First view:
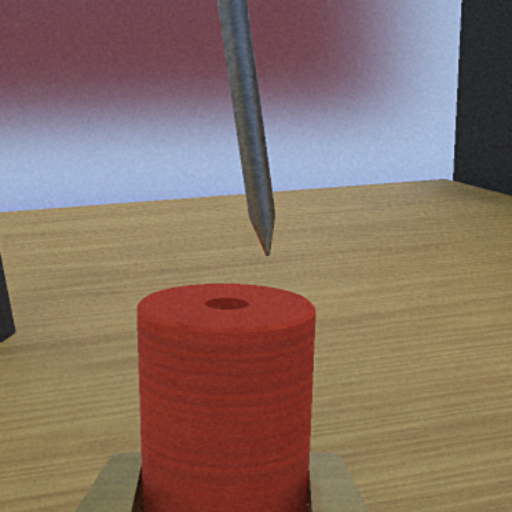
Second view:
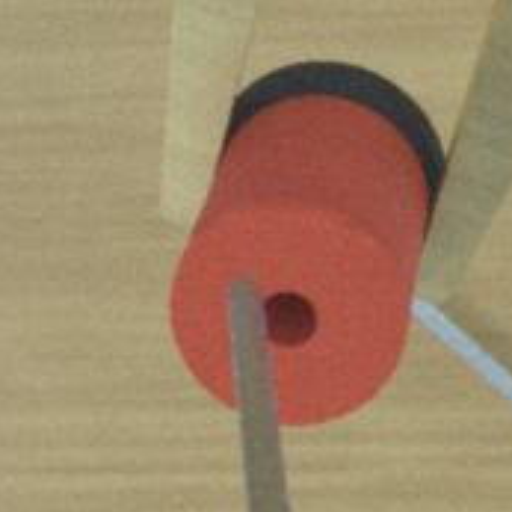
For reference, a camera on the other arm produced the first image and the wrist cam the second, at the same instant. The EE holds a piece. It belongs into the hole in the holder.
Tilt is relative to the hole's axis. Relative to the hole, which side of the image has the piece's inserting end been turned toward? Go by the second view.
Left
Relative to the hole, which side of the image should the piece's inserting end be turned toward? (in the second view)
Right
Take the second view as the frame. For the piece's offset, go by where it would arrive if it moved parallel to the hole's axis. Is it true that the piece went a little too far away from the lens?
No
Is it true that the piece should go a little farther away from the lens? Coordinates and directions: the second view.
Yes
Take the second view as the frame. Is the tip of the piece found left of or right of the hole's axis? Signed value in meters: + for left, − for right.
0.0042
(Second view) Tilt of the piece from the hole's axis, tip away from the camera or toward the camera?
away
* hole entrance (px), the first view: (226, 303)
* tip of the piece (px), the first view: (267, 255)
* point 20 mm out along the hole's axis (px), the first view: (227, 94)
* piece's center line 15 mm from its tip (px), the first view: (244, 90)
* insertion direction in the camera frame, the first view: [-0.02, 0.91, 0.42]
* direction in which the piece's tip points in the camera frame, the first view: [0.14, 0.86, 0.49]
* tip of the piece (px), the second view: (241, 276)
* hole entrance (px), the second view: (287, 319)
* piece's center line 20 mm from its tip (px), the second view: (254, 388)
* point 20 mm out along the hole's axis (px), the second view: (254, 437)
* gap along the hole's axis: 0.0061 m
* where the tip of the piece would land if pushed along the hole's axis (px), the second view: (252, 245)
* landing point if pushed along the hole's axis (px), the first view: (266, 317)
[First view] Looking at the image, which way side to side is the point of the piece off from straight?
Right
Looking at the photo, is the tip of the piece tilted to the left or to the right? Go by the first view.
To the right.
